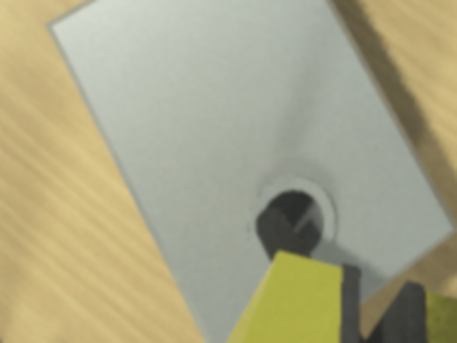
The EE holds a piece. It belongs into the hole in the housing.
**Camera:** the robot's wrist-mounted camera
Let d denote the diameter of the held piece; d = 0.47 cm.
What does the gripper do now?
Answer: Tilt the piece's tail end 5 degrees left, pivoting on its tip. Shift the piece 4 mm right. Then guide it straight in.
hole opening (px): (292, 225)
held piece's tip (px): (270, 224)
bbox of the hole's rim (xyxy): [259, 189, 324, 262]
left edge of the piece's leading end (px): (254, 225)
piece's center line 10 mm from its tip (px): (281, 243)
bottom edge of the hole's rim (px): (291, 262)
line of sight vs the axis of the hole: 15 degrees
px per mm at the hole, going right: 6.3
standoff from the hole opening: 4 mm
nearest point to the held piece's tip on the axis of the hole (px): (294, 233)
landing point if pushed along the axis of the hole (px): (268, 216)
